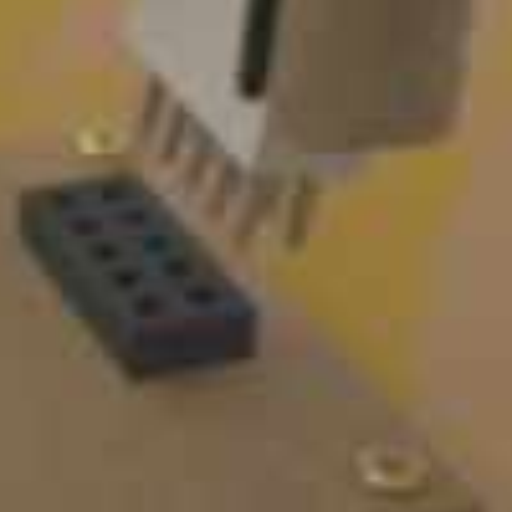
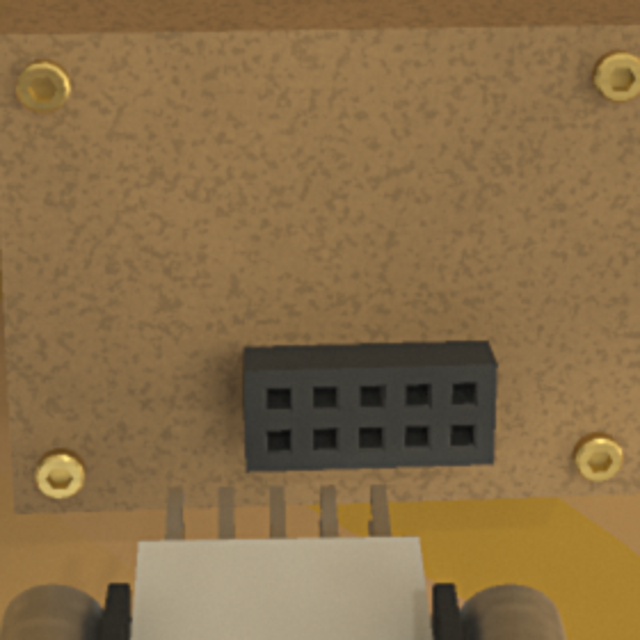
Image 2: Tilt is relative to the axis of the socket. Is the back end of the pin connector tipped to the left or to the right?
left
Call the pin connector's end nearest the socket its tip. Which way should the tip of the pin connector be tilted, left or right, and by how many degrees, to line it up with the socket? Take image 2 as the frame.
Left, 3 degrees
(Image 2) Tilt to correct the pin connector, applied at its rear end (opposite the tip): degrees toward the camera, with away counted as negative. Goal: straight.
14°
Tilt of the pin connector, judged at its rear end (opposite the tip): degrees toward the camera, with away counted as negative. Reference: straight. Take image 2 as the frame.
-14°
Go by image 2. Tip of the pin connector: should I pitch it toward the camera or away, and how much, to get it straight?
Away, 14°
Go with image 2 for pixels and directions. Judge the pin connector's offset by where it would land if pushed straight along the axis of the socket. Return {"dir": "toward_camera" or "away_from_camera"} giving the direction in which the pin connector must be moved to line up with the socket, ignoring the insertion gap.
{"dir": "toward_camera"}
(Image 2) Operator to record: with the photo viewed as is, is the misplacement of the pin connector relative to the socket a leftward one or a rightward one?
Leftward
